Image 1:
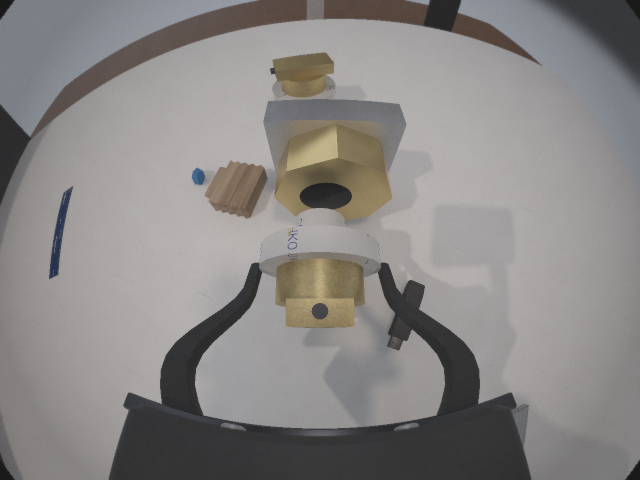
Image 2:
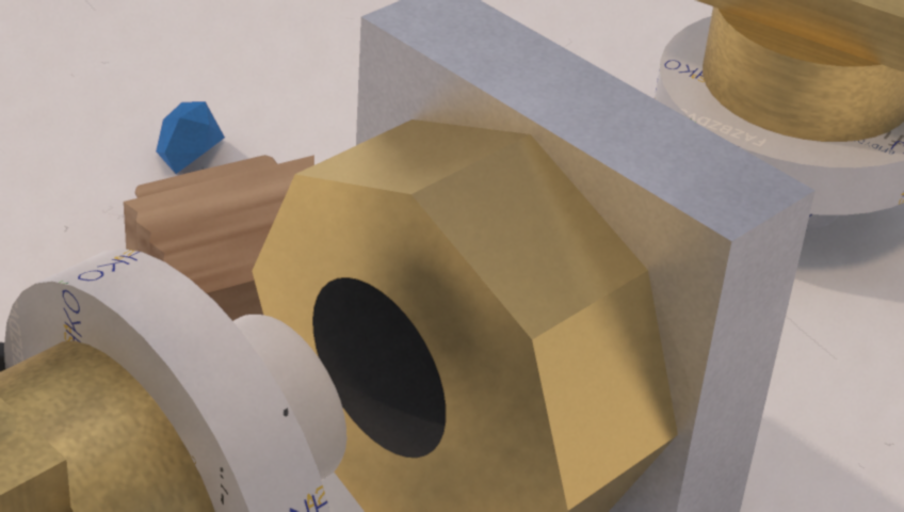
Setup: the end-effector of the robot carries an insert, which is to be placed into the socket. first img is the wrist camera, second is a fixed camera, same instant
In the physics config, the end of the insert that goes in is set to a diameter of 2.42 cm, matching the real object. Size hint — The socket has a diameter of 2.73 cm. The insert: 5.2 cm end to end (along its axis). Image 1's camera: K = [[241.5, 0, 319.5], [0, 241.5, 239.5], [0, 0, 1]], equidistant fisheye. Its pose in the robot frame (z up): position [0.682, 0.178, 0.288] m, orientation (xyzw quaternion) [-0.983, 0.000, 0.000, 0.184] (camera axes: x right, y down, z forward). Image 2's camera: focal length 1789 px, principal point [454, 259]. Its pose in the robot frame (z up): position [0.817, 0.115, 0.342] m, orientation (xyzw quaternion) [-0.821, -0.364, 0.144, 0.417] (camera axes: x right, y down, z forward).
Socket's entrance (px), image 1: [325, 197]
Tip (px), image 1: [320, 219]
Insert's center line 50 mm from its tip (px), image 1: [320, 323]
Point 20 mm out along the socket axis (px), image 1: [326, 232]
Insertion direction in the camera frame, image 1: [0.00, -0.93, 0.36]
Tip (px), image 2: [289, 393]
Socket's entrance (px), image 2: [377, 368]
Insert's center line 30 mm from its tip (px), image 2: [103, 498]
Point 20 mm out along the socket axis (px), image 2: [263, 433]
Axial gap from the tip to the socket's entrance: 13 mm
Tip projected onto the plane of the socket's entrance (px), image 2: [362, 352]
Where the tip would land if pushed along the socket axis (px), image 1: [320, 196]

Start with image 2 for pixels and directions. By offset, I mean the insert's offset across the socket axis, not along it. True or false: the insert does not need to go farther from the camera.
True

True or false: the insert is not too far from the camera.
False

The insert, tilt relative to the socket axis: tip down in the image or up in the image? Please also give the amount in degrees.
0 degrees

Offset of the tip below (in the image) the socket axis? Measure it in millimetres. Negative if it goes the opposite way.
-3

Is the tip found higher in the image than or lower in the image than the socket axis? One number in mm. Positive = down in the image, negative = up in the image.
-3
